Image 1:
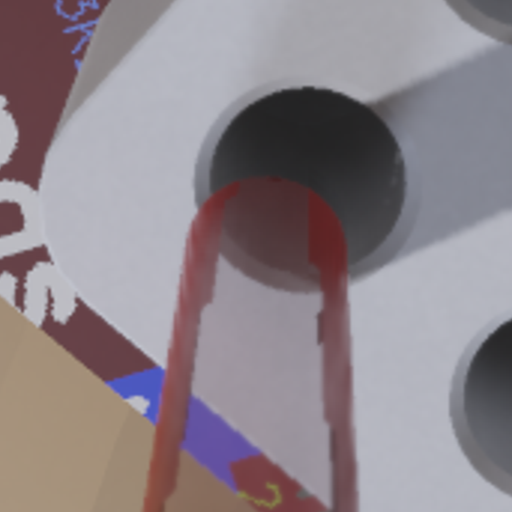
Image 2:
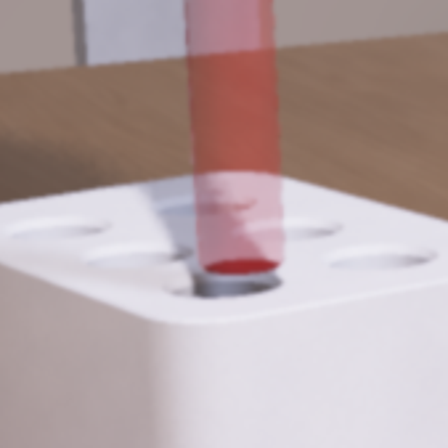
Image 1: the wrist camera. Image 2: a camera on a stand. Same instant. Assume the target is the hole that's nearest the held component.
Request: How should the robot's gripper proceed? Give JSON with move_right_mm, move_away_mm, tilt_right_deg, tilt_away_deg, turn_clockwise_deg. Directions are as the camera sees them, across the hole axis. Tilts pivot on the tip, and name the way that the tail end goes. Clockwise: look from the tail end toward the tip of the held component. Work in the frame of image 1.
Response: {"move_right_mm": 2.9, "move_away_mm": -4.1, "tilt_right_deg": 0, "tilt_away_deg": 0, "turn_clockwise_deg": 0}
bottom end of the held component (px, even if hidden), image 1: [266, 249]
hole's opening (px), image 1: [307, 185]
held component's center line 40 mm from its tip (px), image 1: [254, 460]
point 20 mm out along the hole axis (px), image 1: [307, 269]
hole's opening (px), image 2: [223, 284]
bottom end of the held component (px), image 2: [242, 266]
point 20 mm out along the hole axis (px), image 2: [215, 141]
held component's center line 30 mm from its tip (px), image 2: [230, 48]
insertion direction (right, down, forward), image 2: [0.04, 0.97, 0.23]
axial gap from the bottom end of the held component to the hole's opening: 3.3 mm
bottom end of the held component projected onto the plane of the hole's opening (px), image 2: [243, 290]
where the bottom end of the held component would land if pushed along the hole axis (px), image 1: [266, 236]

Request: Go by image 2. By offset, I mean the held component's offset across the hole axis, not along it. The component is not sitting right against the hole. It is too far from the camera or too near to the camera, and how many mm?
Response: Too near to the camera, by 4.2 mm.
